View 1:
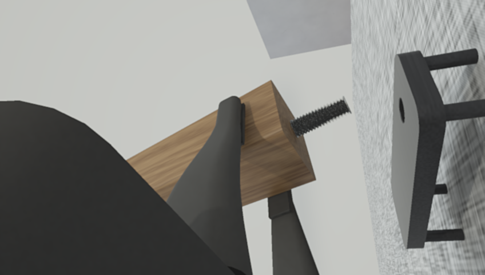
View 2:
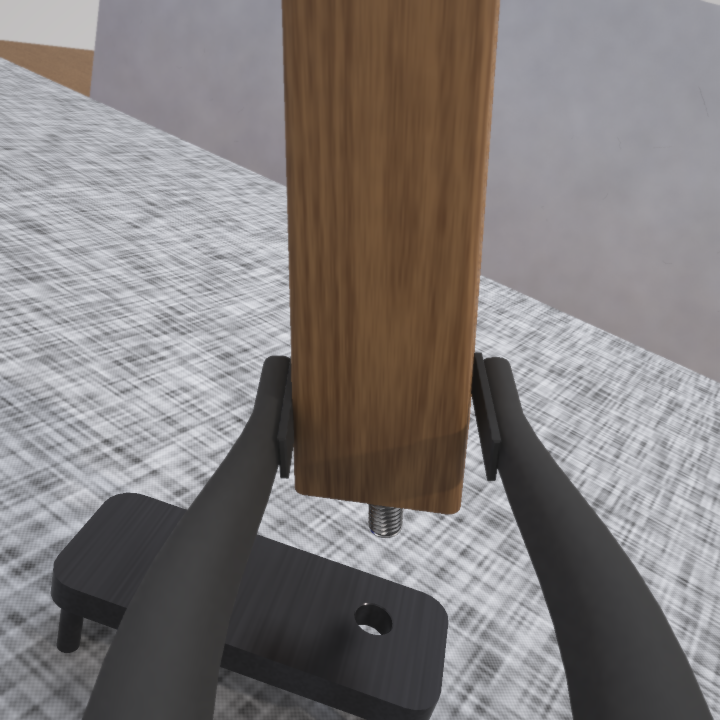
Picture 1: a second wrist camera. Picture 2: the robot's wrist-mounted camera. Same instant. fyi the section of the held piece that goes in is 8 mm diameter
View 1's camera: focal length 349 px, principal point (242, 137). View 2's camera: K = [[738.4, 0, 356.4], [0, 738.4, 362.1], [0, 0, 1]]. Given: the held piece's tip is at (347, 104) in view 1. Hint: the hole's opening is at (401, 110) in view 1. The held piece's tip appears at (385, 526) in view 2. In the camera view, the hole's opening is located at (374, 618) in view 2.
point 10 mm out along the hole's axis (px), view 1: (371, 114)
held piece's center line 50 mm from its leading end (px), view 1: (236, 155)
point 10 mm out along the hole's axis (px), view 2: (386, 586)
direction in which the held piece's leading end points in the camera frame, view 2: [0.00, 0.83, 0.56]
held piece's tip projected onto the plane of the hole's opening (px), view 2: (365, 580)
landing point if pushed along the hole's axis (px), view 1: (394, 97)

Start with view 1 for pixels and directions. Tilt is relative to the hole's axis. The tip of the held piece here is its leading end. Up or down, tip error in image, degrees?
Up 17°

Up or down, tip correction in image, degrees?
Down 17°

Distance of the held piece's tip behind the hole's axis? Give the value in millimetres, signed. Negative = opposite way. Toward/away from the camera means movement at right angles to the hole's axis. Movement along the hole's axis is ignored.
+11

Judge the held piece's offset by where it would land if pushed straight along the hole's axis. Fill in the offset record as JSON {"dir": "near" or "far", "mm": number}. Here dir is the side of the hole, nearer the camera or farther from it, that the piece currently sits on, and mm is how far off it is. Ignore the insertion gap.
{"dir": "far", "mm": 11}

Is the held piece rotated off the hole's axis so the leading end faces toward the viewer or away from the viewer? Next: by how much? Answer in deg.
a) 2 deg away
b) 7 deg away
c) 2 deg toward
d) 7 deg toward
c

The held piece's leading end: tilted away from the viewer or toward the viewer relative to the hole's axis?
toward

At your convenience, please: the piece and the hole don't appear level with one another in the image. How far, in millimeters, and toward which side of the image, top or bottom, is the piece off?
Toward the top, 5 mm

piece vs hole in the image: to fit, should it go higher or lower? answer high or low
low

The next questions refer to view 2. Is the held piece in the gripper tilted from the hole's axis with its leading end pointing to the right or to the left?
right

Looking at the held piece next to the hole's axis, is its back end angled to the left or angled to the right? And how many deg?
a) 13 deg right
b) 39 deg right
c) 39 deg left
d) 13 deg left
d
